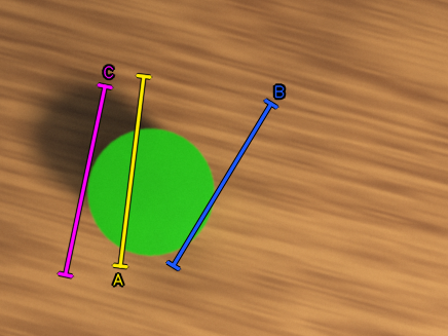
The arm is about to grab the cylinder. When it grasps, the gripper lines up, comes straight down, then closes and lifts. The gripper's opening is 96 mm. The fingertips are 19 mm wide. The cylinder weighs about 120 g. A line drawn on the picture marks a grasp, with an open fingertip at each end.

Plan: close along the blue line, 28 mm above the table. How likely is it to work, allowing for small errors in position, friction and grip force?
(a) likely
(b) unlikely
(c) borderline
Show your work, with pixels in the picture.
Open fingertips: [173, 265] and [271, 103]
Way in: clear.
The fingers overlap it by 21 mm from their tips.
They only catch its edge, so the first finger pushes it aside.
Answer: b
